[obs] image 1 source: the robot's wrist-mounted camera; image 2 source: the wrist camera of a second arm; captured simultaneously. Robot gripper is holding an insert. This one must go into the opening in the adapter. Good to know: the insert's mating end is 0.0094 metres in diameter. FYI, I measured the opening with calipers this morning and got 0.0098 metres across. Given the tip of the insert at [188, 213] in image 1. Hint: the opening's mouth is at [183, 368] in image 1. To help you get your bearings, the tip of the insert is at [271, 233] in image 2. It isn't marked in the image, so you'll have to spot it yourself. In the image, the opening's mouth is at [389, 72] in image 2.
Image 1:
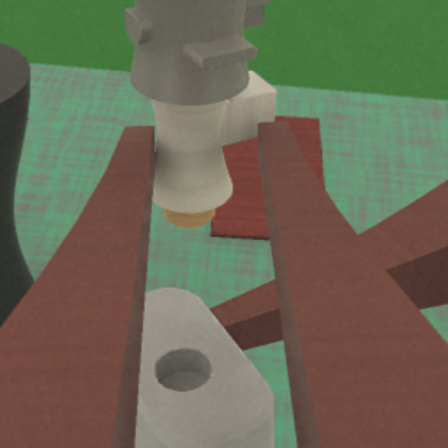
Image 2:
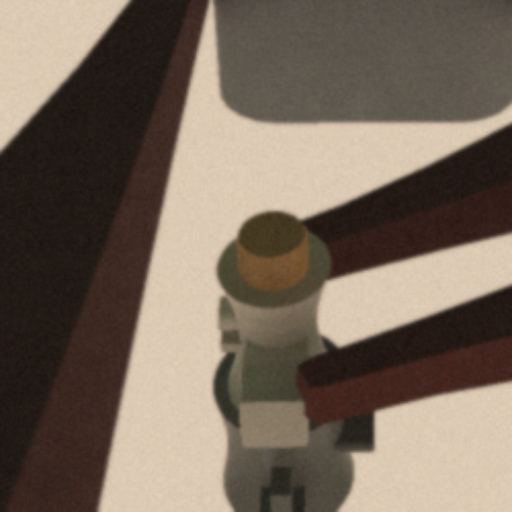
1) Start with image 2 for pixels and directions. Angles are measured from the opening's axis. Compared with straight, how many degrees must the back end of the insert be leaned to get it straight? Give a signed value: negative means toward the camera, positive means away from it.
+2.1°
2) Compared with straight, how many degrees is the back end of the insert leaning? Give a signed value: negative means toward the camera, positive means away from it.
-2.1°
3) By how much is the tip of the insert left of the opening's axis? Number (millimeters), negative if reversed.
15.9
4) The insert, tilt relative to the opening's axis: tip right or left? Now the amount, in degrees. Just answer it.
left, 1.1°
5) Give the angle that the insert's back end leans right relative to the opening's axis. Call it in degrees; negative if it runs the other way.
1.1
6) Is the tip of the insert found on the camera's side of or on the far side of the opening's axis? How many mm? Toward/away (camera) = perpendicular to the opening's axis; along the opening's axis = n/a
camera's side, 9.3 mm
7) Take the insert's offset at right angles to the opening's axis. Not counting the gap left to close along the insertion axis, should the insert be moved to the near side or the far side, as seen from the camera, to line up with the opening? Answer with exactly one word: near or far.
far
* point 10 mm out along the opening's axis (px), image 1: [181, 323]
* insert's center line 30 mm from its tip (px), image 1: [190, 62]
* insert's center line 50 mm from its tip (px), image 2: [289, 485]
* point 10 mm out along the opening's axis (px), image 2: [388, 131]
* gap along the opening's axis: 19.2 mm
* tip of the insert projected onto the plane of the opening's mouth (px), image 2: [266, 120]
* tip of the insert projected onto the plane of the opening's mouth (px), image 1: [192, 296]
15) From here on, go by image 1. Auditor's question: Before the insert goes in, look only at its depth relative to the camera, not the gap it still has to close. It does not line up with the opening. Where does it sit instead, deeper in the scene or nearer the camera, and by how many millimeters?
Deeper in the scene, 18.3 mm
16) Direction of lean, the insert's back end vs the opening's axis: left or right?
right
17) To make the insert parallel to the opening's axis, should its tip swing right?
yes
